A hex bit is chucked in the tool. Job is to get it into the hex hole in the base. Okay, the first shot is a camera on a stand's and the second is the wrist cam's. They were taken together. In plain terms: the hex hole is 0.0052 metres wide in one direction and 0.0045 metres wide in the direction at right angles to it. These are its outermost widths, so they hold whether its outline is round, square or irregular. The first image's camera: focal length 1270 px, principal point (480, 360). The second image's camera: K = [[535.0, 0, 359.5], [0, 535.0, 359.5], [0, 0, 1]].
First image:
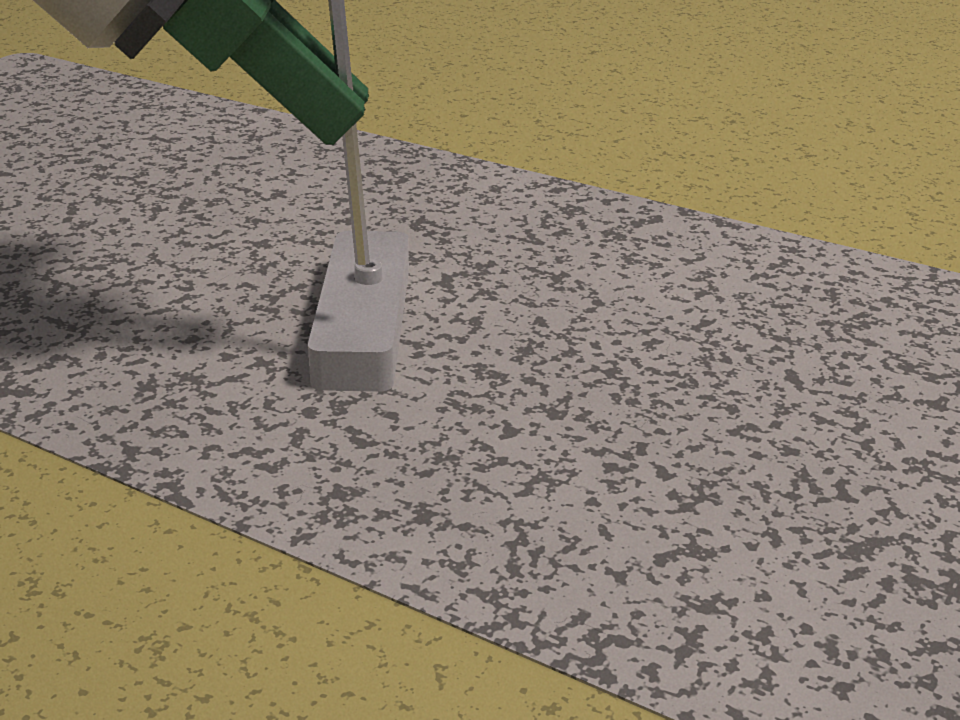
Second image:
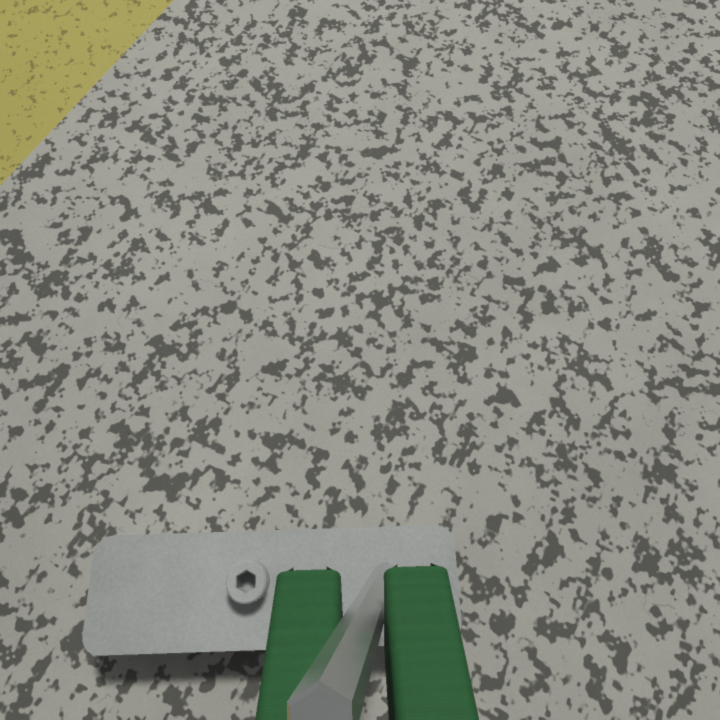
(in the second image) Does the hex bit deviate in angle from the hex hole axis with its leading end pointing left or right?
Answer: Right
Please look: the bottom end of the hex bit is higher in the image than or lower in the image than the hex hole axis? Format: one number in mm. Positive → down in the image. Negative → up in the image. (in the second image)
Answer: -2.6
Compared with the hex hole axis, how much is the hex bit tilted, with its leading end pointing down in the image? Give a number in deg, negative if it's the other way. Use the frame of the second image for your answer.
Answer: -4.4
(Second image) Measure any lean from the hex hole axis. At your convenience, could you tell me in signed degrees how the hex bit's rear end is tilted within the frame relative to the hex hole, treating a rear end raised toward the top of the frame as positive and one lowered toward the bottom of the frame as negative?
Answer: -4.4°
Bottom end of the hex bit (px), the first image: (362, 263)
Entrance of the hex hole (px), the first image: (368, 264)
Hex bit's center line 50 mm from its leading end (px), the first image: (347, 109)
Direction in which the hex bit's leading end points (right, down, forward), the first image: [0.06, 0.91, 0.42]
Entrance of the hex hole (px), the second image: (245, 582)
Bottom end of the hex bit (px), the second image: (385, 572)
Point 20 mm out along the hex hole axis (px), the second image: (225, 586)
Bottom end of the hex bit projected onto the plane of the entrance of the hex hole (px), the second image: (382, 570)
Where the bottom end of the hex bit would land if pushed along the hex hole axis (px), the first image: (364, 308)
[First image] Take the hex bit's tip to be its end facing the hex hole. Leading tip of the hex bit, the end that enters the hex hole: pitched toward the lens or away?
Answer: Toward the lens
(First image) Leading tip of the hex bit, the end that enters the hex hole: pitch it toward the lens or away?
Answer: Away
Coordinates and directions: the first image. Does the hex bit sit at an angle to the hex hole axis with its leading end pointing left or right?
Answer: Right
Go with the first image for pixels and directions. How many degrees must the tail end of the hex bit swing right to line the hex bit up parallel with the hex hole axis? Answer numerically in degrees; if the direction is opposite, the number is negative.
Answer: 3.6
